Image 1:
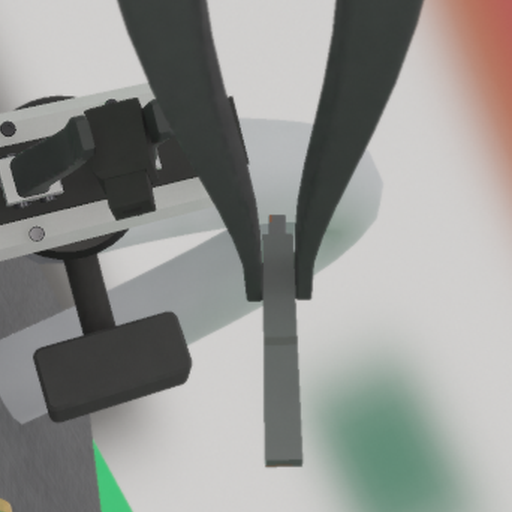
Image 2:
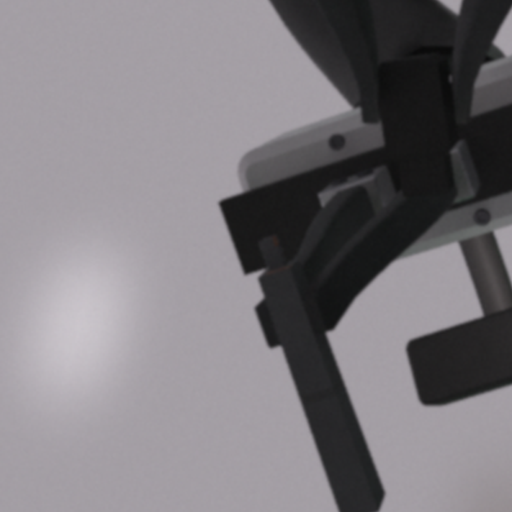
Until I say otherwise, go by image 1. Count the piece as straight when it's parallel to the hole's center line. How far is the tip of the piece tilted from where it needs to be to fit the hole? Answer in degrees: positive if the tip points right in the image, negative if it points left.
+12°
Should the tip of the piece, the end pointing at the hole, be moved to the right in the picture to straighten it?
No
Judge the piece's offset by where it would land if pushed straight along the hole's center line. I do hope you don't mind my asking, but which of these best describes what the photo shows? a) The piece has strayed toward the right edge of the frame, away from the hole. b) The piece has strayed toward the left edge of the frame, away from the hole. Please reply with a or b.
a
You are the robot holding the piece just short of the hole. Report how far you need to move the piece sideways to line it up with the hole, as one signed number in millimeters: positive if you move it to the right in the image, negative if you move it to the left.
-27.9 mm
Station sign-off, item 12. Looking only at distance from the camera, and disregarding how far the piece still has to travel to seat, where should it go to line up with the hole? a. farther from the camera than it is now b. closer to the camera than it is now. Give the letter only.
b
